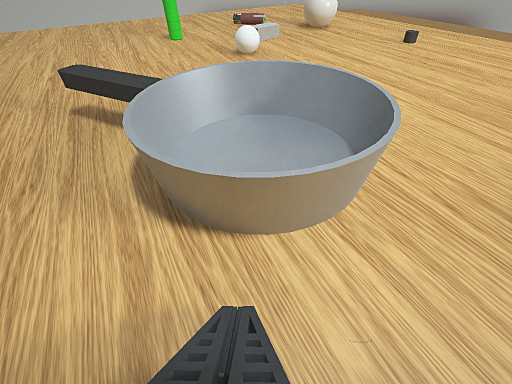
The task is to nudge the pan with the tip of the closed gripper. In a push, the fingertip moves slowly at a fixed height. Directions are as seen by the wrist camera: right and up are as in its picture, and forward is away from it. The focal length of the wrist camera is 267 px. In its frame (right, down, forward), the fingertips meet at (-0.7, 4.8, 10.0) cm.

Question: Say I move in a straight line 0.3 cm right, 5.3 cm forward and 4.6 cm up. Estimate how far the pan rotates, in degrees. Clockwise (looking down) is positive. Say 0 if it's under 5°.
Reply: 0

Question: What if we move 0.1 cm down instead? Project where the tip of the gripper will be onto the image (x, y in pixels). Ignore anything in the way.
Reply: (238, 322)
